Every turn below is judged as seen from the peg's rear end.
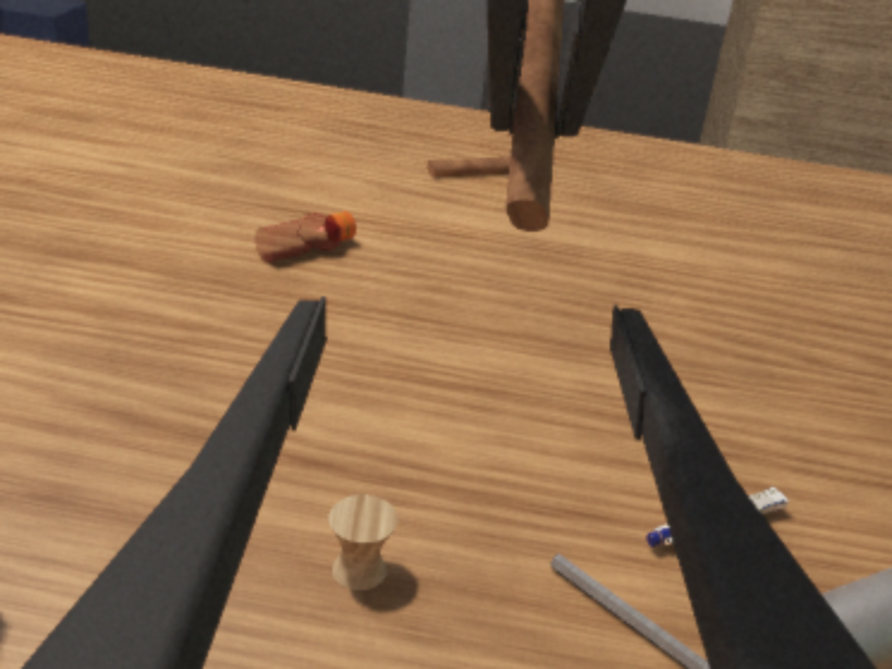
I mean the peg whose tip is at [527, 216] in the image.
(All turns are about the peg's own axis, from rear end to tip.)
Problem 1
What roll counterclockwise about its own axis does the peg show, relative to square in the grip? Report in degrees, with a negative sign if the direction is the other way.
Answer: -16
